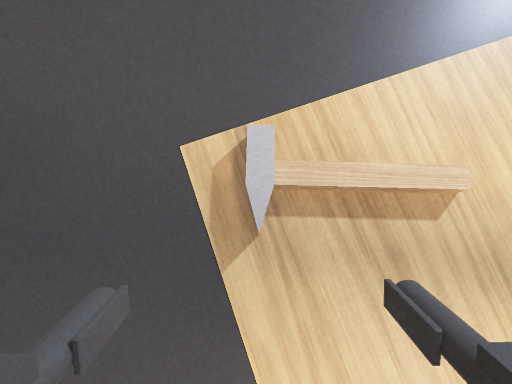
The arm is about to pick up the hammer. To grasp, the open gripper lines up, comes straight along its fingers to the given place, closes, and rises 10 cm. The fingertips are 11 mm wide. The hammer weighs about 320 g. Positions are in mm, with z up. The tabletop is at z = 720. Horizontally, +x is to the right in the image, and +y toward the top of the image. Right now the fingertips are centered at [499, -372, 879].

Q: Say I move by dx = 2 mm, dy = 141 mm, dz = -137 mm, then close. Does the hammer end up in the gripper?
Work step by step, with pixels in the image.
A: Open fingertips: [202, 111] and [315, 108]
Their height above the table: 21 mm
Way in: clear.
Between the pads: nothing. They close 7 mm to the side of it.
Answer: No

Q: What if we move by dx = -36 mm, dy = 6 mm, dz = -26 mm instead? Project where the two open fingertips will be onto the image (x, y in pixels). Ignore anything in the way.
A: [71, 278] and [282, 273]

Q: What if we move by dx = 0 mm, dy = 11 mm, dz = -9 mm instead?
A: [139, 268] and [373, 262]

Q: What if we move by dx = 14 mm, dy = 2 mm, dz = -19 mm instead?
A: [178, 290] and [400, 285]

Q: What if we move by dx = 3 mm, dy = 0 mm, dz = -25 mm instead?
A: [156, 293] and [371, 288]
